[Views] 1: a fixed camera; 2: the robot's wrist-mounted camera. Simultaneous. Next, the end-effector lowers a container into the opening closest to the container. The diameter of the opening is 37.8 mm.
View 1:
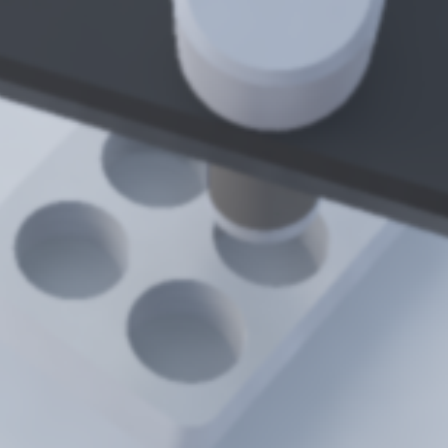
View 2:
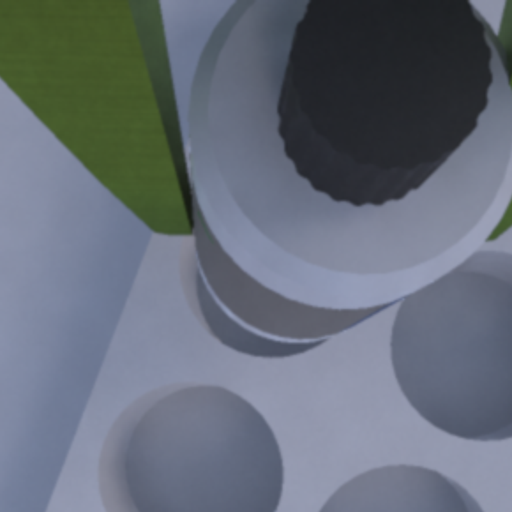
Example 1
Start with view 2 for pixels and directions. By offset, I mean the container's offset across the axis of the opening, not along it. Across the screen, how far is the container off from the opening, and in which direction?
5 mm to the right
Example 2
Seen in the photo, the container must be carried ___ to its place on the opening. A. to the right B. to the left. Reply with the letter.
B
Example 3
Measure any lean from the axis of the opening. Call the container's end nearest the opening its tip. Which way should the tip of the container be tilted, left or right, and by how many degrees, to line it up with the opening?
Right, 8.3 degrees
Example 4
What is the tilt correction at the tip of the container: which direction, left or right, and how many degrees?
Right, 8.3°
